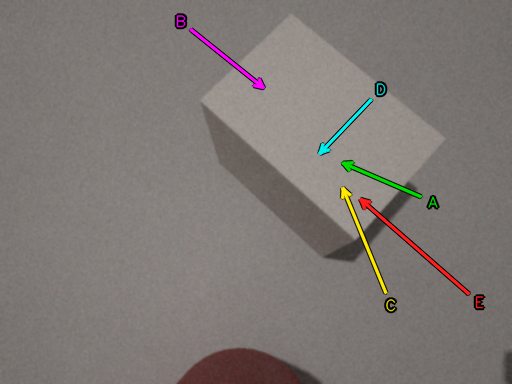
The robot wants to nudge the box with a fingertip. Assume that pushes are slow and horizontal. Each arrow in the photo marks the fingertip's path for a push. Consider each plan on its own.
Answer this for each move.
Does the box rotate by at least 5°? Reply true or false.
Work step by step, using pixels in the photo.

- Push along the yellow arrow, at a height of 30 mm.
Center of mass: [308, 153]
Path: [385, 292] to [343, 188]
Looking along the push, its line passes 10 mm right of the center of mass.
Pushing on the right turns it counterclockwise.
Answer: true

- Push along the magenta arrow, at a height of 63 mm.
Center of mass: [308, 153]
Path: [191, 29] to [263, 87]
The line of the push goes through the center of mass.
That leaves almost no lever to turn it.
Answer: false

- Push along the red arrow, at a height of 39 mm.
Center of mass: [308, 153]
Path: [468, 293] to [361, 199]
Looking along the push, its line passes 1 mm left of the center of mass.
That leaves almost no lever to turn it.
Answer: false

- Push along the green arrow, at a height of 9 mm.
Center of mass: [308, 153]
Path: [420, 196] to [343, 163]
Looking along the push, its line passes 13 mm right of the center of mass.
Pushing on the right turns it counterclockwise.
Answer: true
